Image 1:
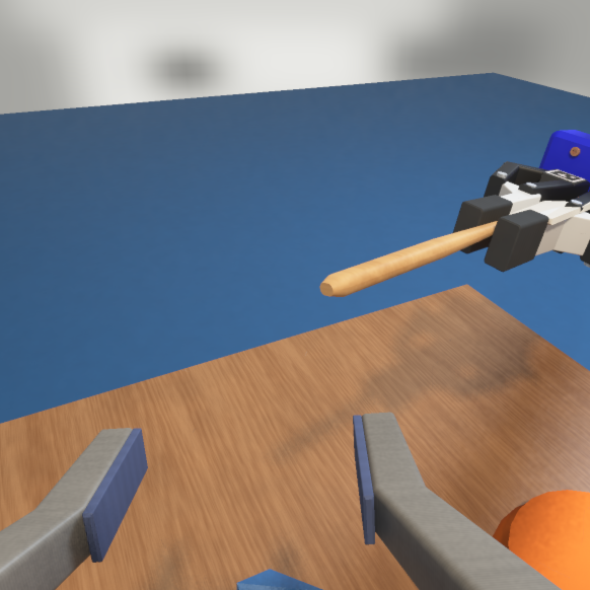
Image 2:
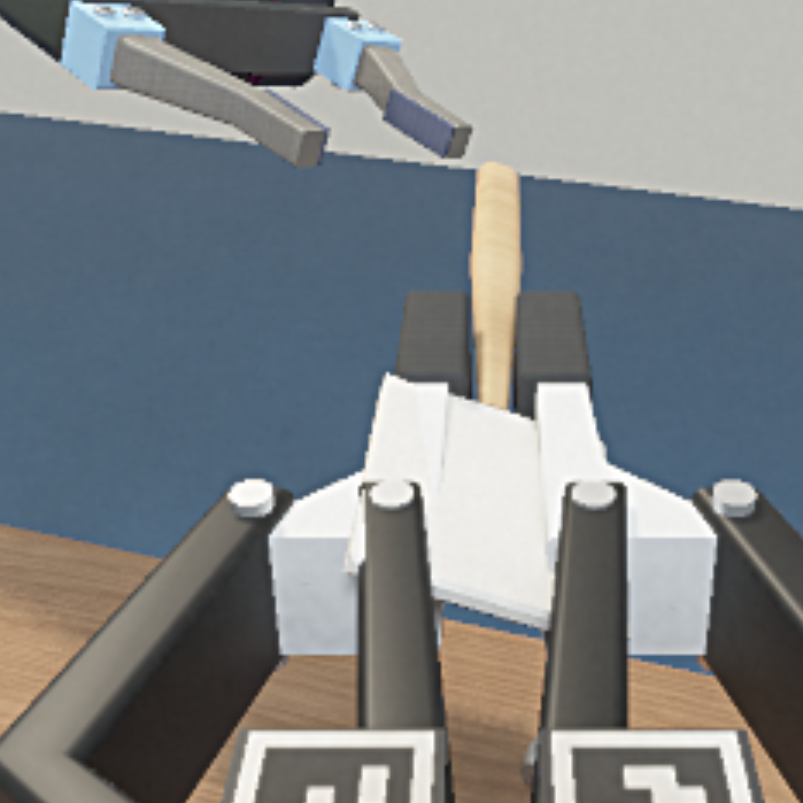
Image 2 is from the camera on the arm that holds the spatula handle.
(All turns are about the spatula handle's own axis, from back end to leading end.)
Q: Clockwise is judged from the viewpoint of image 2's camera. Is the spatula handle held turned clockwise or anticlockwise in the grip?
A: clockwise
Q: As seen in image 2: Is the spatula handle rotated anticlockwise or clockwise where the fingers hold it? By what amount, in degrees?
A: 19° clockwise
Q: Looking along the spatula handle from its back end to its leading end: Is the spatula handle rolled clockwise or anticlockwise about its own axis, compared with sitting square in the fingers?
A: clockwise
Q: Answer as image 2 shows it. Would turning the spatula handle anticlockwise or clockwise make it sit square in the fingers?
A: anticlockwise
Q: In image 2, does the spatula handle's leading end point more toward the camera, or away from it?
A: away
